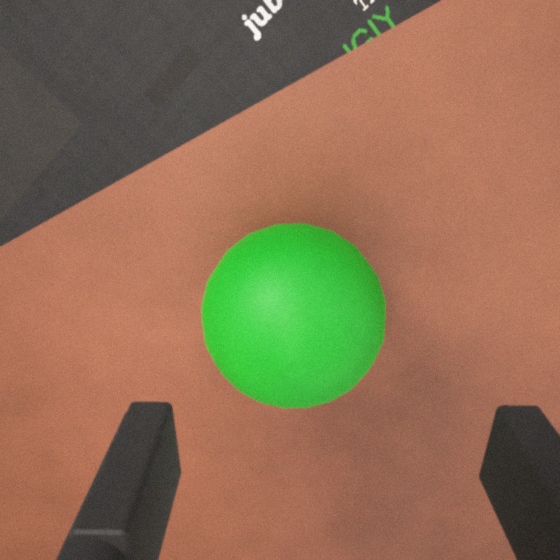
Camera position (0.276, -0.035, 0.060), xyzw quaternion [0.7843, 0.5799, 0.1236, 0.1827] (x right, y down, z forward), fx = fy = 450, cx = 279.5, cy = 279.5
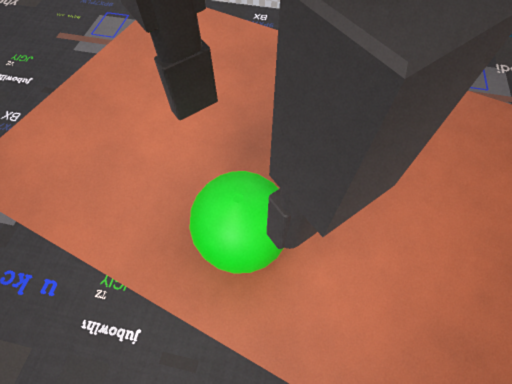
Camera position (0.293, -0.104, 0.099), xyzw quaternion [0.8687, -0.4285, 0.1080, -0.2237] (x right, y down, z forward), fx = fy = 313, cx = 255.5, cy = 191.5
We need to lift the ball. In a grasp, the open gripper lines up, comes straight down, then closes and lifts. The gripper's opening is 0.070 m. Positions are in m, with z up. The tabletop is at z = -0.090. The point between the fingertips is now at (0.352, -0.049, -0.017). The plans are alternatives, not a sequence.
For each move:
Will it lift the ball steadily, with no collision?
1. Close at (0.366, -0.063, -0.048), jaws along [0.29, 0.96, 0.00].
No.
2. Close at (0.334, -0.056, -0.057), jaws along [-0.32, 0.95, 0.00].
Yes.
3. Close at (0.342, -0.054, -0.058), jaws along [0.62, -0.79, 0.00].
Yes.
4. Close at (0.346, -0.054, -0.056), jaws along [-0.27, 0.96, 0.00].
Yes.
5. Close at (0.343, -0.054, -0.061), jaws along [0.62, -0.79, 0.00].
Yes.
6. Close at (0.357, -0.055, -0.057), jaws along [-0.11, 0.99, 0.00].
Yes.
